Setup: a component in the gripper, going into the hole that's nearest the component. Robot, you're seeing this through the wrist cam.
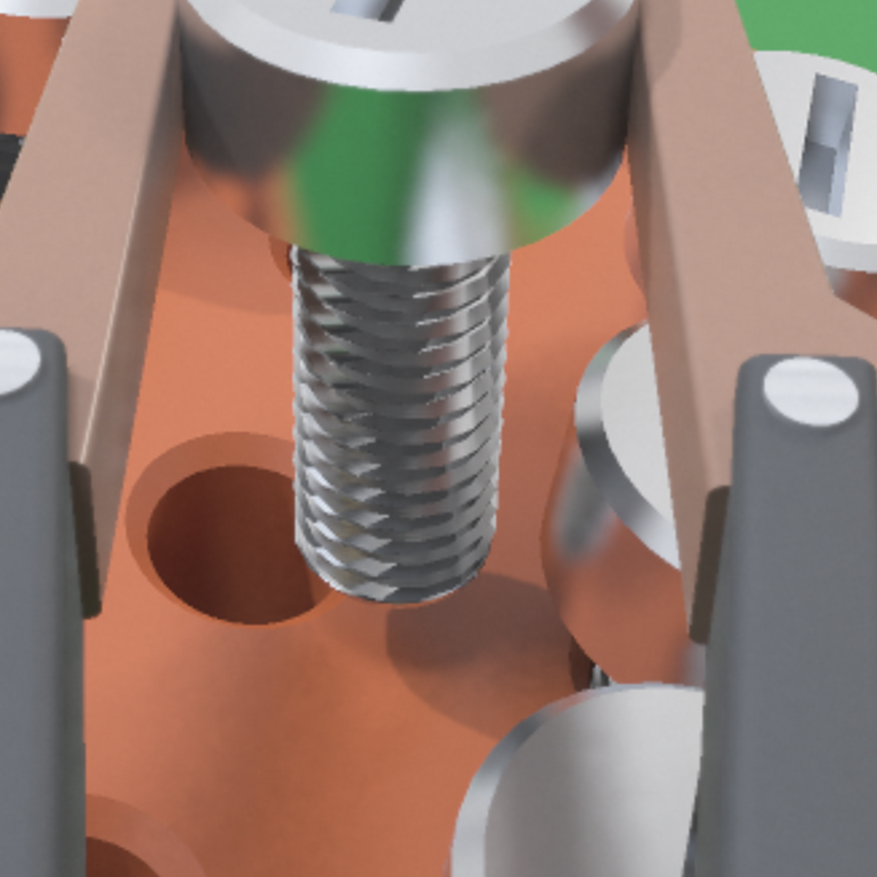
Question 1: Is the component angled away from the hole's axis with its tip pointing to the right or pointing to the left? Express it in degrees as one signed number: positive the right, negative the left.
8

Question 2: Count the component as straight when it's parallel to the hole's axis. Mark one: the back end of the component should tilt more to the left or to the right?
right

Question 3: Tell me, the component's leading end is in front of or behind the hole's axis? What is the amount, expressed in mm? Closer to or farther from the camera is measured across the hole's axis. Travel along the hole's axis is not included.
In front, 5.4 mm

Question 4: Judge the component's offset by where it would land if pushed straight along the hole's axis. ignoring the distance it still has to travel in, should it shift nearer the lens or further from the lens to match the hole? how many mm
further from the lens, 5.4 mm

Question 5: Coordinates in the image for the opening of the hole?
(249, 525)

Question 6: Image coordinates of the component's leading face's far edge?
(405, 463)

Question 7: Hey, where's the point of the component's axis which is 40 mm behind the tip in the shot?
(403, 129)

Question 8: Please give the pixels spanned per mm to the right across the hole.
11.9

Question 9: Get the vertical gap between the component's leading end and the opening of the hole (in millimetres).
8.9 mm

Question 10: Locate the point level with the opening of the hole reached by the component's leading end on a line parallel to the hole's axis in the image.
(377, 607)

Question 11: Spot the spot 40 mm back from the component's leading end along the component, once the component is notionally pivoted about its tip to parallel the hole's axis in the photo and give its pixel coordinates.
(484, 133)

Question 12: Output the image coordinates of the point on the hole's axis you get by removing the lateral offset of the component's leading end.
(262, 450)

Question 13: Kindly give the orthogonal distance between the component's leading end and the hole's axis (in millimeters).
12.9 mm

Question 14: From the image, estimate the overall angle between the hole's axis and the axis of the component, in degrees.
8°
